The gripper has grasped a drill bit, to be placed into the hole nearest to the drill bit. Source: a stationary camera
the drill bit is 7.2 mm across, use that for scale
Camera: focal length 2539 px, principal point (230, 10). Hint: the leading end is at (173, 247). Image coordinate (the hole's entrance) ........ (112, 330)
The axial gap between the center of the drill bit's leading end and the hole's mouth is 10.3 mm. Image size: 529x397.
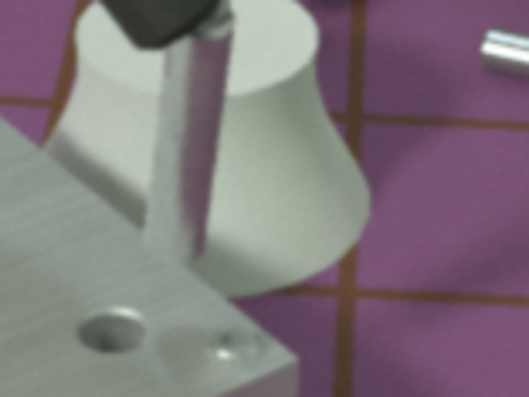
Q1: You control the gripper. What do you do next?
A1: Swing the drill bit's back end 5° to the left and 11° away from the viewer, pivoting on its leading end. Shift the drill bit 7.2 mm to the left and 2.3 mm toward the viewer. Then push it straight in.
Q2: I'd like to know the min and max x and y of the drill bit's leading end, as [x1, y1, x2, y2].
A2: [149, 229, 198, 264]
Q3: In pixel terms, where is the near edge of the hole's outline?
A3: (112, 350)
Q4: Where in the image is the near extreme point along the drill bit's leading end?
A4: (173, 264)
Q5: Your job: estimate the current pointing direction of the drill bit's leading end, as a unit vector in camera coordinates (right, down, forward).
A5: [-0.10, 0.76, 0.64]
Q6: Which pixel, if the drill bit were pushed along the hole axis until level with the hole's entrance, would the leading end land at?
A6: (173, 318)
